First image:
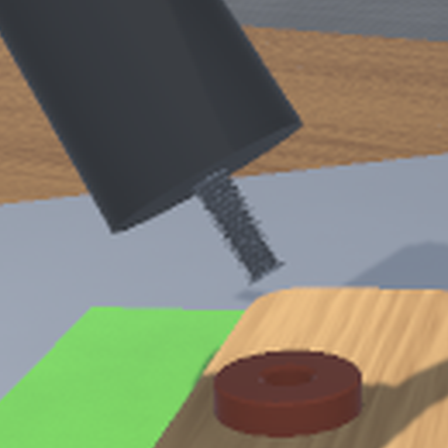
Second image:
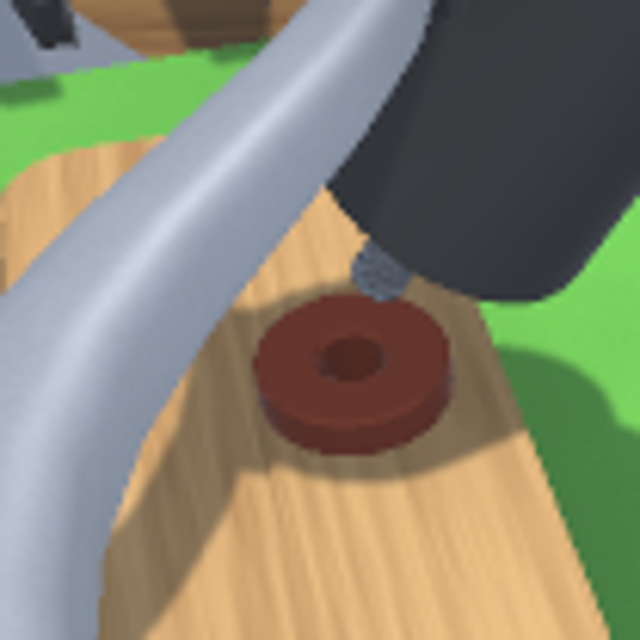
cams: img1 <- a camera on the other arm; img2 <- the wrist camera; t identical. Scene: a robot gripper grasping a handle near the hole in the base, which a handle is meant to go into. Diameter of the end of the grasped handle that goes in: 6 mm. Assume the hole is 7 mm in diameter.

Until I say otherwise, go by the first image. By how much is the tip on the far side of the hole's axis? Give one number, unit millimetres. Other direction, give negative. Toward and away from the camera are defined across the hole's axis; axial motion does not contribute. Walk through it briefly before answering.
The first image: tip at (267, 274), hole at (287, 375)
The second image: tip at (374, 280), hole at (350, 354)
Let g be the gap along the axis, d the offset away from the first image's camera, and s the offset to the right in the first image
s ≈ -2.2 mm
In the first image it looks 14.1 mm out along the axis: 0.93 g + 0.37 d = 14.1
In the second image it looks 7.0 mm out along the axis: 0.72 g - 0.66 d - 0.2 s = 7.0
Solving: g = 13.3 mm, d = 4.6 mm
Final answer: 4.6
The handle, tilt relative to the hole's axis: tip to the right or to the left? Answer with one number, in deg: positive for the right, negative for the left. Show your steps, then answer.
Tip at (267, 274)
30 mm back along its center line: (154, 88)
If it were straight, that would be at (259, 61)
The difference has a component of 108.3 px to the left
At about 7.49 px/mm, that's 108.3 / 7.49 = 14.5 mm
Its tail end leans asin(14.5 / 30) = 29° that way, so its tip points to the right
Final answer: 29
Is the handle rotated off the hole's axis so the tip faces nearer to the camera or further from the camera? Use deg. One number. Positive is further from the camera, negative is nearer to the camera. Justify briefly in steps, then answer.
If it were straight, the handle would be seen about 72° from end-on
It's seen about 91° from end-on
Its tail end leans 91 - 72 = 19° further from the camera, so its tip points nearer to the camera
Final answer: -19
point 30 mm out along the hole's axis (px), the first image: (280, 165)
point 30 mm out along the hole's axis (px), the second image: (315, 131)
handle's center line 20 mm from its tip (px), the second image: (472, 151)
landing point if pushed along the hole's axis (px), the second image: (388, 374)
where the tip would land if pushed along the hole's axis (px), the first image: (271, 363)
